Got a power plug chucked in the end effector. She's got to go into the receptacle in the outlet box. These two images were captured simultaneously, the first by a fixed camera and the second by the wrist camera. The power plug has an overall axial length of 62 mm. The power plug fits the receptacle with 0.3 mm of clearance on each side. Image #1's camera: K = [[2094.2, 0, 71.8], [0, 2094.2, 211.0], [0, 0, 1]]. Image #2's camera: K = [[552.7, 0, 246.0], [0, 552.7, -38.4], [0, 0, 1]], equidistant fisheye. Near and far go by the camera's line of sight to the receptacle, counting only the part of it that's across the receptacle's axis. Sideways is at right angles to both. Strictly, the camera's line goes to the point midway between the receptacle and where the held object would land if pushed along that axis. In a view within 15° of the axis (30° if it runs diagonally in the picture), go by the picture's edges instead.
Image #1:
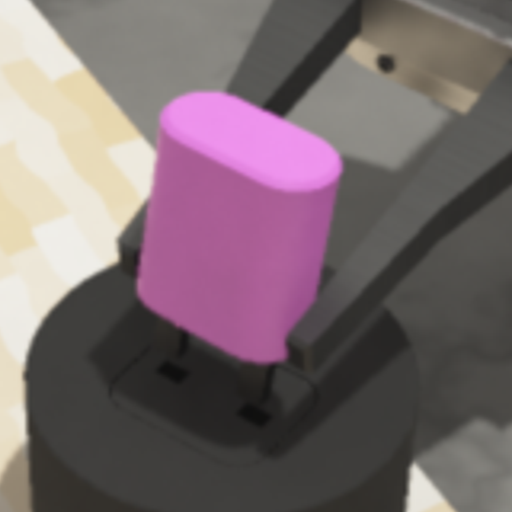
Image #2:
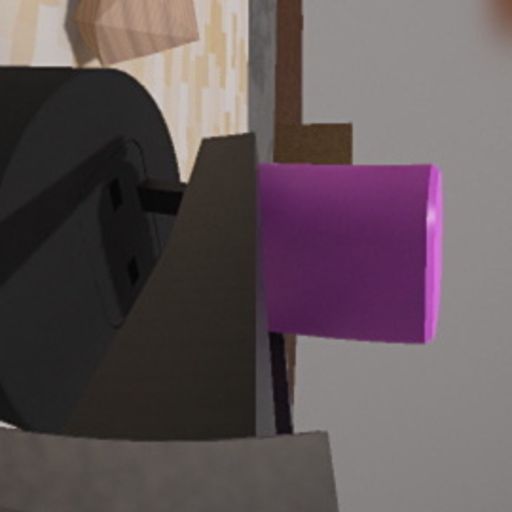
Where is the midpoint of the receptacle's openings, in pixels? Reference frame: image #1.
(213, 393)

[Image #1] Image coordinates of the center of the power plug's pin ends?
(210, 374)

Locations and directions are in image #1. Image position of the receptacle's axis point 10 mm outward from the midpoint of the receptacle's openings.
(213, 360)

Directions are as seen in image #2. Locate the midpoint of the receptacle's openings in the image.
(124, 234)

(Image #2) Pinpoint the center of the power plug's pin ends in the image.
(152, 235)

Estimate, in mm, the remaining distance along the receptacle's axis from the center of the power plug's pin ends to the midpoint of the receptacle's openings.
7 mm

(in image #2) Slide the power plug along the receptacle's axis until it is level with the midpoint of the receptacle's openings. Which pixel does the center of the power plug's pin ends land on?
(126, 232)

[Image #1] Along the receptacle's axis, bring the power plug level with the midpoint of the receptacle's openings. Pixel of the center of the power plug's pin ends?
(210, 395)

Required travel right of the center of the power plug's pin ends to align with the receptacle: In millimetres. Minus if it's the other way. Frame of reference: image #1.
1

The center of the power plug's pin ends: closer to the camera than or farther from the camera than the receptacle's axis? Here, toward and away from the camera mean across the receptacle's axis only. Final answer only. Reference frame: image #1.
closer

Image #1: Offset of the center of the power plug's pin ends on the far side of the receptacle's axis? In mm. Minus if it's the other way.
-1

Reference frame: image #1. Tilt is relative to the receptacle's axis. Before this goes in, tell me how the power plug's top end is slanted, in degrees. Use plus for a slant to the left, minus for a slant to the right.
-7°

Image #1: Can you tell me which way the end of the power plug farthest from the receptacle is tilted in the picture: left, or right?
Right

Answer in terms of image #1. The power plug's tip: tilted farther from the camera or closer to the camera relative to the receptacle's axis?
closer

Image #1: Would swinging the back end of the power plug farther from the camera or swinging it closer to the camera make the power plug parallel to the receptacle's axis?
closer
